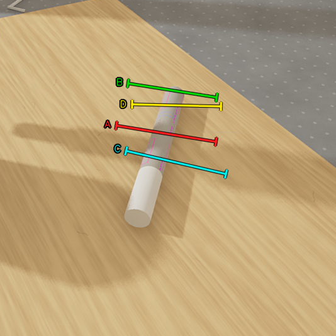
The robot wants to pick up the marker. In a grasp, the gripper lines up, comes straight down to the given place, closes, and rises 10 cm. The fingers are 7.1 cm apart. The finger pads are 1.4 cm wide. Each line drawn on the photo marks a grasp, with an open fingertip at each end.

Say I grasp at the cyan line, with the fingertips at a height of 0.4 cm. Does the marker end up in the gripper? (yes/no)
yes
